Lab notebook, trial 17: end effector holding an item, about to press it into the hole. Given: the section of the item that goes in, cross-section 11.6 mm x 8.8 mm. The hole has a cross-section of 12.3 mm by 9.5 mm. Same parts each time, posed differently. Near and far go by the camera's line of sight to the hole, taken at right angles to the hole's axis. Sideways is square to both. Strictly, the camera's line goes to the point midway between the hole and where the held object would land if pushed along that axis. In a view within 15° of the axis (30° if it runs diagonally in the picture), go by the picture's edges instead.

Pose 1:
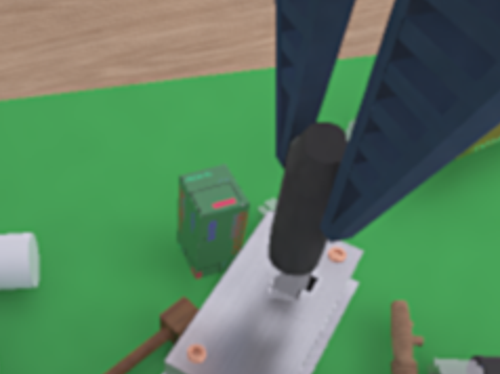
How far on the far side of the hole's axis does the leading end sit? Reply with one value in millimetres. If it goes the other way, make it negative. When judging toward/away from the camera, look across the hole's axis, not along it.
-4.9
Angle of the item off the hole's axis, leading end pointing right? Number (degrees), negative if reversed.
0
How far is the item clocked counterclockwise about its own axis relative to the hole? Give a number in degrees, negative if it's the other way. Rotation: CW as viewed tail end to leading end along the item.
21
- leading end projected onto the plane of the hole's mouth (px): (280, 287)
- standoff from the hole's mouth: 2.9 mm

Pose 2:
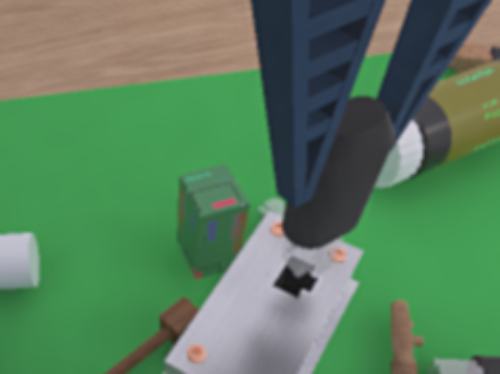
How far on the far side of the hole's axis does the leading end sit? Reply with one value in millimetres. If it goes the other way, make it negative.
-1.3
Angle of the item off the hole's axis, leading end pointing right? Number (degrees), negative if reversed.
1
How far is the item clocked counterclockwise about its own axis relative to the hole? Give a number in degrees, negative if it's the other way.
-28
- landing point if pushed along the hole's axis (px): (299, 281)
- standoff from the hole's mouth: 11.0 mm

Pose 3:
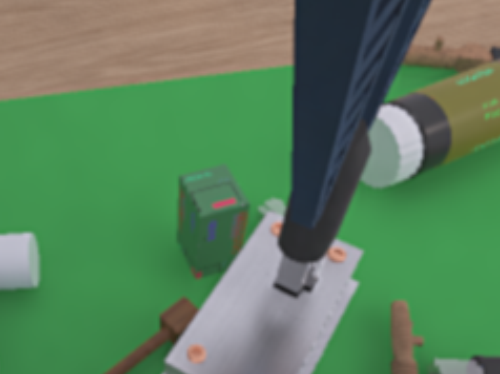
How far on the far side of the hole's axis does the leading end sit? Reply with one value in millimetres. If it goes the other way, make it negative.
0.0
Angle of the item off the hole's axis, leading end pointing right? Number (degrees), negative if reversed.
0
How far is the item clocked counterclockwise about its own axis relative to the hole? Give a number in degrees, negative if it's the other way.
0
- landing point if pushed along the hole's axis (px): (294, 276)
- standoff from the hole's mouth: 1.6 mm

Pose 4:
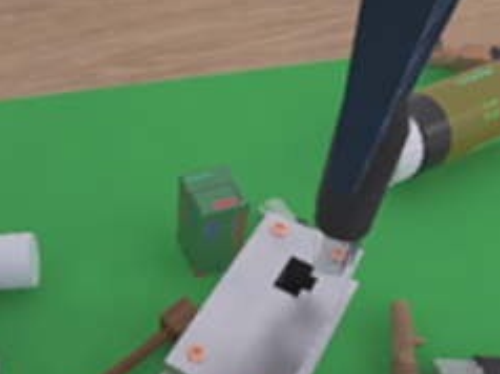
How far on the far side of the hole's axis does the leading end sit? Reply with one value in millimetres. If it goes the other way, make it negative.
-1.0
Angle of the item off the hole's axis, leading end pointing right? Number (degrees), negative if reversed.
2
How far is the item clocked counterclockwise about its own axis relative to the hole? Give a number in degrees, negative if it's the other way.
20
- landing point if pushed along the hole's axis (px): (315, 286)
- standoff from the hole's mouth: 13.0 mm

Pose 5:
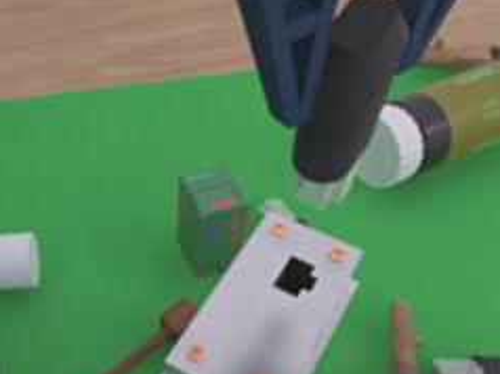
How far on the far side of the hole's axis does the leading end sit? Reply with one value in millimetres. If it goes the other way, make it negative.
2.8
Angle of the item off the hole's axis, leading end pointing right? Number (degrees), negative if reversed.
2
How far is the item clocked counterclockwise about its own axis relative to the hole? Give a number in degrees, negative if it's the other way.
-5
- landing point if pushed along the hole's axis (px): (293, 267)
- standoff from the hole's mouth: 31.0 mm

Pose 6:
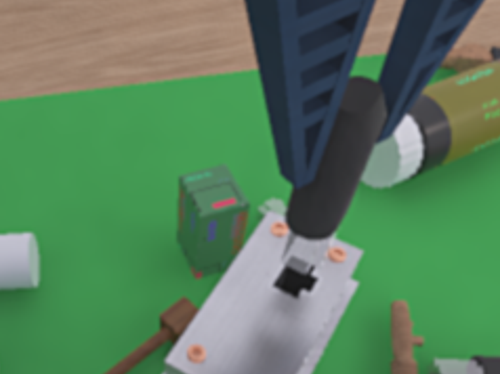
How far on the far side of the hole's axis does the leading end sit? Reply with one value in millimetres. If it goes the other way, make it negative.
0.0
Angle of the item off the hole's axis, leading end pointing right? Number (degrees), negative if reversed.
0
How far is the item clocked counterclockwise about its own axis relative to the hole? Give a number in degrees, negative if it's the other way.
0
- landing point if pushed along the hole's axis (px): (294, 276)
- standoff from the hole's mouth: 10.0 mm

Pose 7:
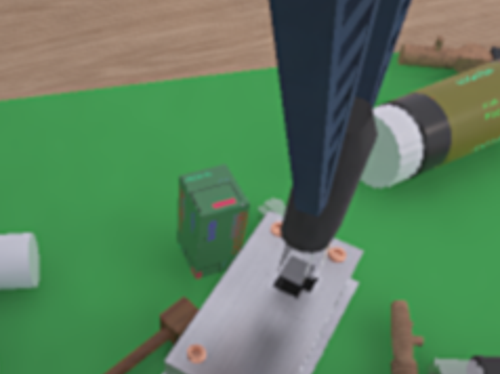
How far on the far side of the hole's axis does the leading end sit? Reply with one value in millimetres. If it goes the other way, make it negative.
-0.2
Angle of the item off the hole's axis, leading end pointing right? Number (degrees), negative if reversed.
0
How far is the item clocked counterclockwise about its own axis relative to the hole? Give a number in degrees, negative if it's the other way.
-1
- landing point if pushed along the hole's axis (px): (293, 276)
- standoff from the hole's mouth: 5.6 mm

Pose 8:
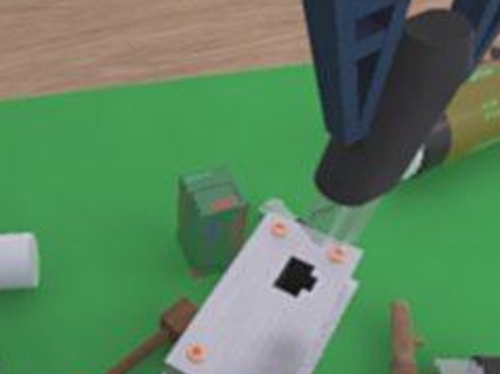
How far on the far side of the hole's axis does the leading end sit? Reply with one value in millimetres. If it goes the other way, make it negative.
-5.6
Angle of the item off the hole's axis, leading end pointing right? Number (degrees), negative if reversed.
-5
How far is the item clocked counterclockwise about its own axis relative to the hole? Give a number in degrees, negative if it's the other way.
-26
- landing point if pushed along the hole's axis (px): (302, 297)
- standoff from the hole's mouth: 27.7 mm
